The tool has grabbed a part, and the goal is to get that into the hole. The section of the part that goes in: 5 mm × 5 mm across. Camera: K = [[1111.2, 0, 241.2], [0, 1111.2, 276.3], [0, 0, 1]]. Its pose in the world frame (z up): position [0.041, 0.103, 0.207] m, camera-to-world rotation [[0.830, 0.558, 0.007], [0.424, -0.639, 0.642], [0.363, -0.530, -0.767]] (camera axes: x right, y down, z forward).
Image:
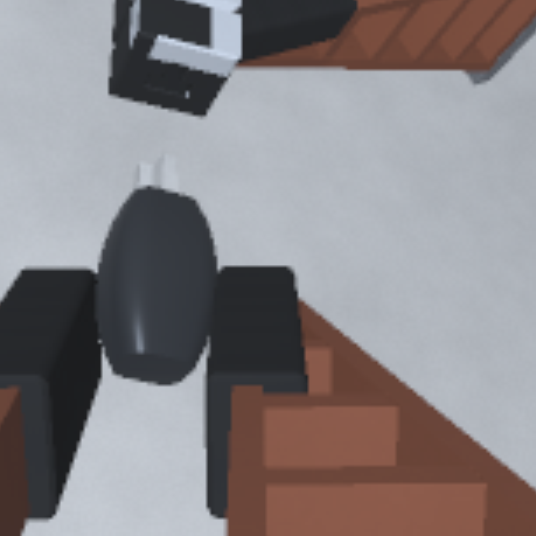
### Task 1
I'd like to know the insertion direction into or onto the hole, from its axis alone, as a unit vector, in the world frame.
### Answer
[-0.49, 0.87, 0.09]

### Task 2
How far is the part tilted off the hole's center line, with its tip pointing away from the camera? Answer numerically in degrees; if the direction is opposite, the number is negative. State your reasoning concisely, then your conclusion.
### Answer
Tip at (161, 164)
20 mm back along its center line: (155, 310)
If it were straight, that would be at (155, 310)
The difference has a component of 0.0 px away from the camera
At about 4.03 px/mm, that's 0.0 / 4.03 = 0.0 mm
Its tail end leans asin(0.0 / 20) = 0° that way
So: 0

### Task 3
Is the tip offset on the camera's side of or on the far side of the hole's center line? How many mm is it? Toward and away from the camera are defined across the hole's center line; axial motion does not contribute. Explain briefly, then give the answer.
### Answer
Tip at (161, 164), hole at (173, 78)
Gap along the axis ≈ 12.0 mm
Pushed straight in, it lands at (164, 86)
Its miss has a component of 8.4 px away from the camera
Scale that way ≈ 5.03 px/mm
Offset = 8.4 / 5.03 = 1.7 mm
So: far side, 1.7 mm

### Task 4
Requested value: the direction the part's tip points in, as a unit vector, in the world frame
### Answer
[-0.49, 0.87, 0.09]
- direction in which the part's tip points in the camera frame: [0.00, -0.88, 0.48]
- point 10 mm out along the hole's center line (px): (170, 143)
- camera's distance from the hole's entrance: 14.2 cm
